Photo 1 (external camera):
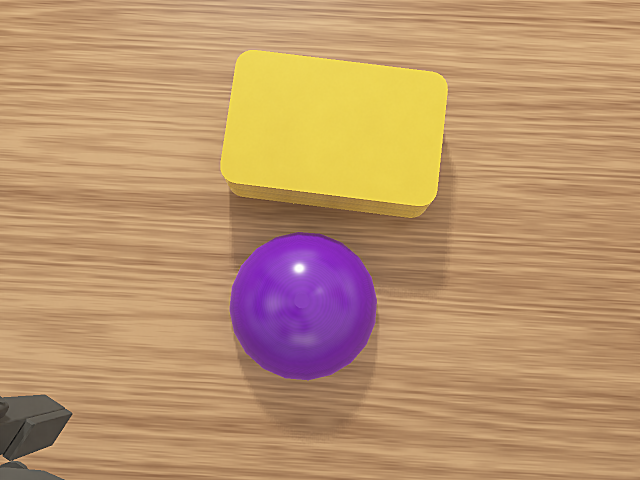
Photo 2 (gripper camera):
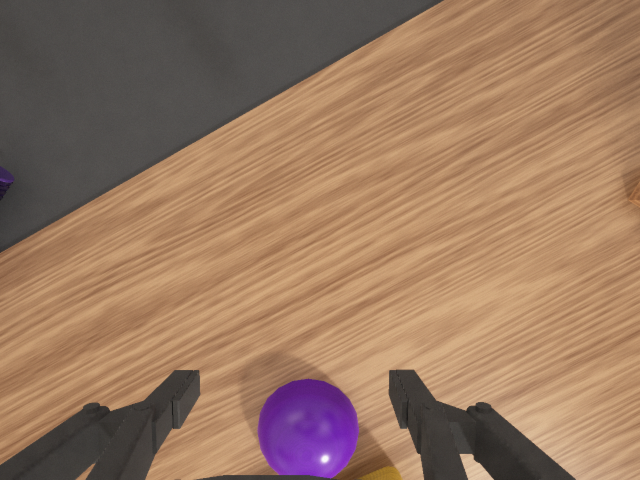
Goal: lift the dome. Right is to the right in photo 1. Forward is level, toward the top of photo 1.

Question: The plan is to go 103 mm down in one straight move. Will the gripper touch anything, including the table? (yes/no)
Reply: yes
